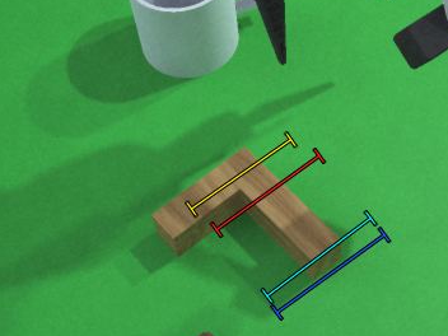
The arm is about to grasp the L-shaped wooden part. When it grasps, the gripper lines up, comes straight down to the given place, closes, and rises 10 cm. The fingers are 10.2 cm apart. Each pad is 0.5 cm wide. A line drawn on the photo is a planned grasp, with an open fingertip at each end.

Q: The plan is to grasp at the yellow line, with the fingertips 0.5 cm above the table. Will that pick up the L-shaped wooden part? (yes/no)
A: no
